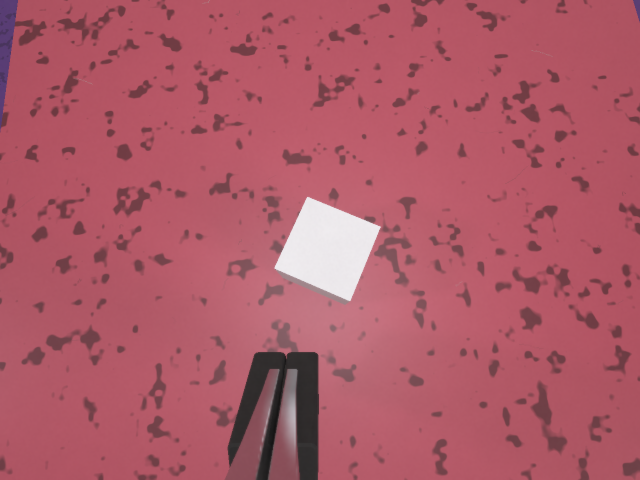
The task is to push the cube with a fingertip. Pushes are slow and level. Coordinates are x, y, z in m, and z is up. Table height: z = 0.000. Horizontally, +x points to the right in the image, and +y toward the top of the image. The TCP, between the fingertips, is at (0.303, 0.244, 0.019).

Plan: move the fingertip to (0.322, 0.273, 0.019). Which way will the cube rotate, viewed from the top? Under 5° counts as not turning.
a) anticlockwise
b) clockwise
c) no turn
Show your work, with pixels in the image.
The push goes from (287, 380) to (352, 281).
In the image, it goes mostly up.
The center of mass is at (327, 254).
The push's line passes right of the center of mass.
Pushing up, right of the center of mass, turns it counterclockwise.
Answer: a

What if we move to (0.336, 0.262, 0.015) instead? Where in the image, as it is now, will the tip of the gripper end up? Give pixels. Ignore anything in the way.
(398, 318)
